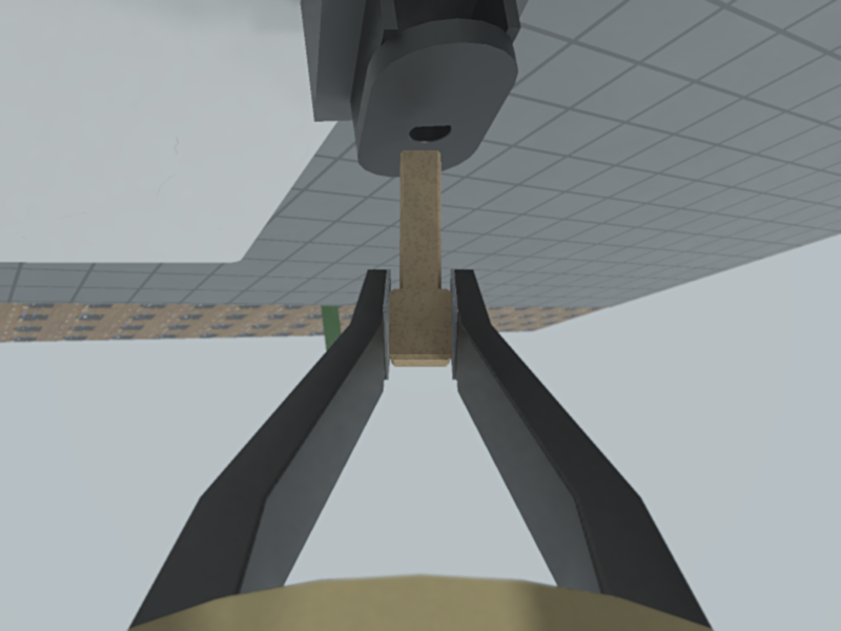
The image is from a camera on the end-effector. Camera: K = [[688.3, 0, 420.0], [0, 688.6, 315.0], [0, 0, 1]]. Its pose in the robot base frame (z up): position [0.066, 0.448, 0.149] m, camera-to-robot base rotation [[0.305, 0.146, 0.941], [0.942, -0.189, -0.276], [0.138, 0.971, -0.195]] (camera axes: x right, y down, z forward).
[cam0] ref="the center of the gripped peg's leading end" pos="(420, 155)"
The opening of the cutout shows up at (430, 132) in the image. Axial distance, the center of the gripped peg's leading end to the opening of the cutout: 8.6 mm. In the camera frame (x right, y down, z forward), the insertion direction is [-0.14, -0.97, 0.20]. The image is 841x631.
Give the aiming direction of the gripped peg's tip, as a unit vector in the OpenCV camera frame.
[0.00, -0.98, 0.22]
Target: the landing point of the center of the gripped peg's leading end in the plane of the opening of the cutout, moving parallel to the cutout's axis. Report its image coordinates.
(415, 124)
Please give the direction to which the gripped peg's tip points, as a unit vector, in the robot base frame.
[0.06, 0.13, -0.99]
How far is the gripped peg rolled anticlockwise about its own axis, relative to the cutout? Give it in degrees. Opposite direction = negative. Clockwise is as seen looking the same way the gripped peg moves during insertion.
10
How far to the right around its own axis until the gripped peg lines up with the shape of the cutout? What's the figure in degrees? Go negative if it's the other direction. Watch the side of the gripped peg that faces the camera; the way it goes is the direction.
10
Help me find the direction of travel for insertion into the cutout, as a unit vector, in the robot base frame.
[0.00, 0.00, -1.00]
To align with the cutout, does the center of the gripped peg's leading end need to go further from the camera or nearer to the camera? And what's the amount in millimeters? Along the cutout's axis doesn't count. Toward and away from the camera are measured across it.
6 mm further
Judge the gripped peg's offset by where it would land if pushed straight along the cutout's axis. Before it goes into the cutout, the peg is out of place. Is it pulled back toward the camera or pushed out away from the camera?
Pulled back
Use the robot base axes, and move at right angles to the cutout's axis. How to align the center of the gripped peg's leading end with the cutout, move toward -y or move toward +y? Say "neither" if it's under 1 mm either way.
+y
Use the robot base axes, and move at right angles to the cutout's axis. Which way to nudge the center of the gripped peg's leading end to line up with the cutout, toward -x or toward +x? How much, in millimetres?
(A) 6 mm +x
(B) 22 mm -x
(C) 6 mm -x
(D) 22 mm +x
A
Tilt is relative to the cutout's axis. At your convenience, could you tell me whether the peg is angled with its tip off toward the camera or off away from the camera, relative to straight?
Away
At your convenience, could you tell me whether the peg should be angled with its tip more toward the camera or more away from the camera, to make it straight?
Toward
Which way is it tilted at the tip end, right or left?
right
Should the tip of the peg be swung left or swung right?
It should be swung left.
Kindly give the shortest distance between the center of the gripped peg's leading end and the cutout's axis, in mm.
7
